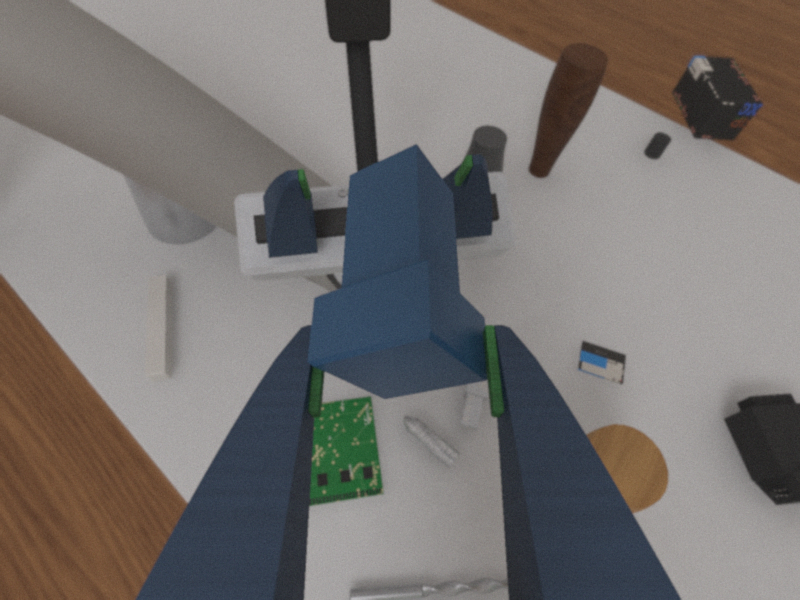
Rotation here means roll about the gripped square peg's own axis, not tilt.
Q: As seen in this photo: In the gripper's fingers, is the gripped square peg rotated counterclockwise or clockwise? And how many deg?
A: 31.4° counterclockwise
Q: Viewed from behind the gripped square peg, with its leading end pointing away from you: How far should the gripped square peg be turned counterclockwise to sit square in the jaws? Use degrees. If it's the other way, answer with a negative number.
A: -31.4
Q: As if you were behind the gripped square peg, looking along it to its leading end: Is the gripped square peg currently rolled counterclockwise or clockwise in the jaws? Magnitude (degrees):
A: 31.4° counterclockwise
